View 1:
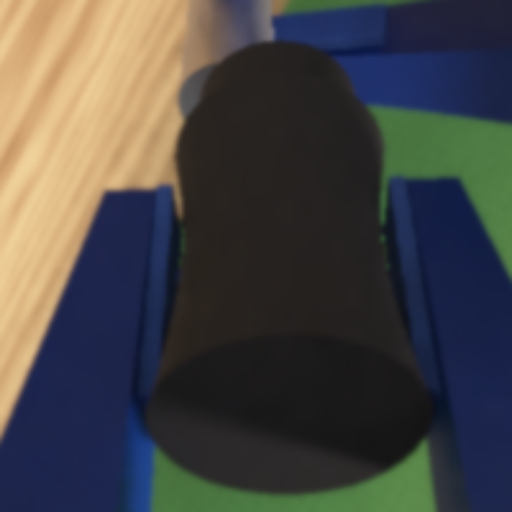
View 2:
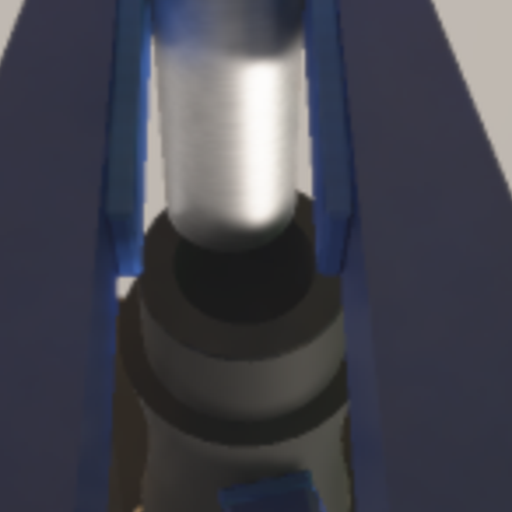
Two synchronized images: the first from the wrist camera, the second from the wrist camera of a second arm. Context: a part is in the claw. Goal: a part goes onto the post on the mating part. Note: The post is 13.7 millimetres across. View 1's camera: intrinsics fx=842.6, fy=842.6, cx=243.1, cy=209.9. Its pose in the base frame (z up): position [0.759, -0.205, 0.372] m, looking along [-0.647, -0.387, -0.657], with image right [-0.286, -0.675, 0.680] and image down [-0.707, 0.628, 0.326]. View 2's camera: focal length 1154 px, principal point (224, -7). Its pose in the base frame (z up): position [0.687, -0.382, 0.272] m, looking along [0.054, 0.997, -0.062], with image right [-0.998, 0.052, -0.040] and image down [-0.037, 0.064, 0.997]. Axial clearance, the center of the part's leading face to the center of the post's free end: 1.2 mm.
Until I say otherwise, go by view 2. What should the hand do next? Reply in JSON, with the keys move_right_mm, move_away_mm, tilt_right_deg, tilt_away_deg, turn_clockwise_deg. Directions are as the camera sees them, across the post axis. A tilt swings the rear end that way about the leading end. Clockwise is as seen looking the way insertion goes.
{"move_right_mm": -1.4, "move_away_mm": 7.2, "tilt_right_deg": 0, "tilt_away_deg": 0, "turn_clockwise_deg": 0}
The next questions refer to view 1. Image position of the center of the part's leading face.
(277, 107)
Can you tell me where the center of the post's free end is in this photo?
(226, 103)
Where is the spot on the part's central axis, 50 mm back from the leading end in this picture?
(288, 409)
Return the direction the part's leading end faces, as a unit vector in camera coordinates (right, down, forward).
[0.01, -0.68, 0.73]
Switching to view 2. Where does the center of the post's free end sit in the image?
(230, 197)
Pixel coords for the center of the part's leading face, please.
(244, 261)
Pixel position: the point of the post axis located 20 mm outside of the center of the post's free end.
(232, 304)
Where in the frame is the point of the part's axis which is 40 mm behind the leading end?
(245, 449)
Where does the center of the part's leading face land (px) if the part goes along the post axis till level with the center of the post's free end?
(244, 254)
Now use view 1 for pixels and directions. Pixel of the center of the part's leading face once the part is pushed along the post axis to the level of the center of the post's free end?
(277, 102)
